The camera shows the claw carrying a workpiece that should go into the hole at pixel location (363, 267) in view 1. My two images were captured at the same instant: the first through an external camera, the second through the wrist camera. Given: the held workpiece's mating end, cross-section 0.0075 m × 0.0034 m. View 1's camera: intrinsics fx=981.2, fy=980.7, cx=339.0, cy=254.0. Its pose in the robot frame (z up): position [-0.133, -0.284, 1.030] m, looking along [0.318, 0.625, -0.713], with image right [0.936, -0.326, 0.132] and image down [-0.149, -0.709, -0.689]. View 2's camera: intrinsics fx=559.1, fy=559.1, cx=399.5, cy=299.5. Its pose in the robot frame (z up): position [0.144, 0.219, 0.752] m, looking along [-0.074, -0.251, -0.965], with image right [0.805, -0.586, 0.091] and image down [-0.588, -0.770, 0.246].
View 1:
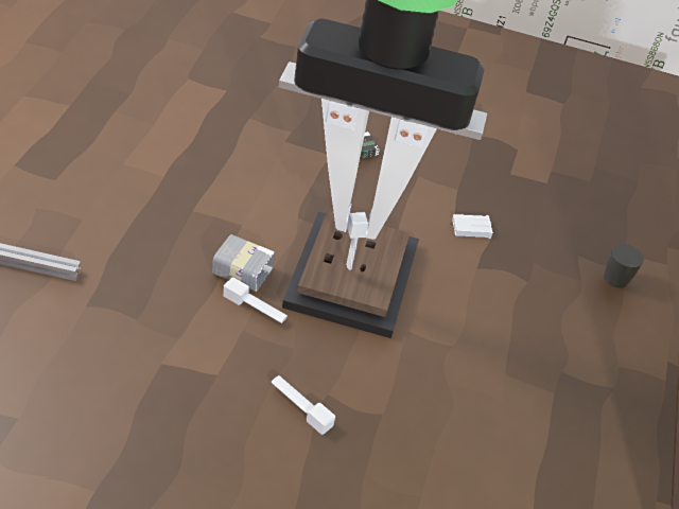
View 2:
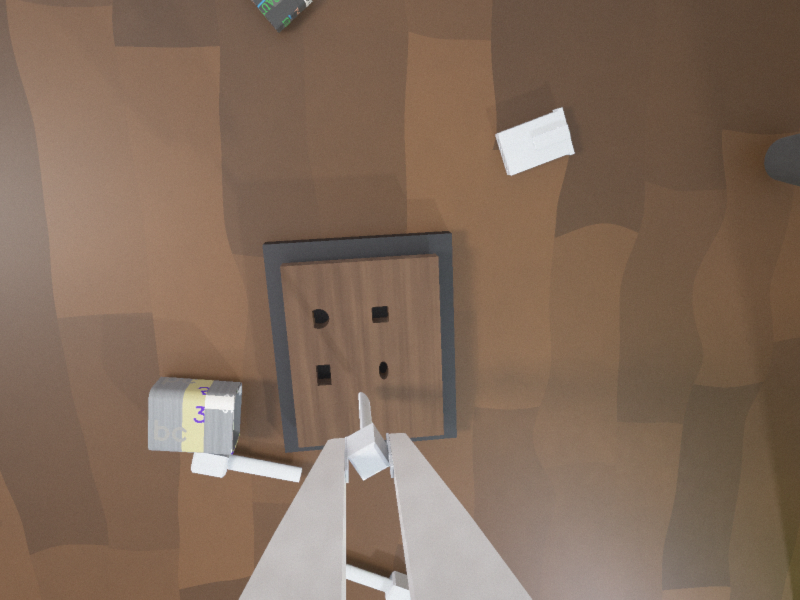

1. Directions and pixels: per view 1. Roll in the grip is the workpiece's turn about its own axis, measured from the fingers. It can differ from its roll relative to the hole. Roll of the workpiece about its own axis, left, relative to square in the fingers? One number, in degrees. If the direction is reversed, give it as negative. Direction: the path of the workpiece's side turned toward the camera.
-27

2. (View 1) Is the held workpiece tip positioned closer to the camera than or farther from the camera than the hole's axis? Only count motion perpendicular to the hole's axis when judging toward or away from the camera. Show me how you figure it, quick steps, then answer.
View 1: leading end at (349, 266), hole at (363, 267)
View 2: leading end at (364, 399), hole at (383, 370)
Let g be the gap along the axis, d the offset away from view 1's camera, and s the offset to the right in view 1
s ≈ -9.8 mm
In view 1 it looks -0.8 mm out along the axis: 0.7 g + 0.72 d + 0.01 s = -0.8
In view 2 it looks 10.4 mm out along the axis: 0.37 g - 0.93 d + 0.02 s = 10.4
Solving: g = 7.6 mm, d = -8.4 mm
Answer: Closer

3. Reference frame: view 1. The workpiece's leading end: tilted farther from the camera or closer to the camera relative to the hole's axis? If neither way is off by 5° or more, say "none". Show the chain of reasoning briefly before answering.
If it were straight, the workpiece would be seen about 44° from end-on
It's seen about 43° from end-on
Its rear end leans 44 - 43 = 1° closer to the camera, so its leading end points farther from the camera
Answer: none

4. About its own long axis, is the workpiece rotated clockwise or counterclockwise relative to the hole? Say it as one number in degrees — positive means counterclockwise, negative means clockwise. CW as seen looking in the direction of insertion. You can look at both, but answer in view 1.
27
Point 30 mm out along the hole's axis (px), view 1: (369, 238)
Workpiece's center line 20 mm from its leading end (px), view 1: (353, 246)
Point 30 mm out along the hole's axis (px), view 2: (388, 399)
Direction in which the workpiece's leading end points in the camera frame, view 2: [-0.09, -0.26, 0.96]
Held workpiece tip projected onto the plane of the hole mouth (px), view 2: (363, 392)
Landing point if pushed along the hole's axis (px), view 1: (347, 273)

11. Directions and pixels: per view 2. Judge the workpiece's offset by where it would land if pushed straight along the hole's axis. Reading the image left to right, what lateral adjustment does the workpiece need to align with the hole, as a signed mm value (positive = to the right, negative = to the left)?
+9.5 mm

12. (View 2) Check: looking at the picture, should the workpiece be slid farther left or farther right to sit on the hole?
Farther right
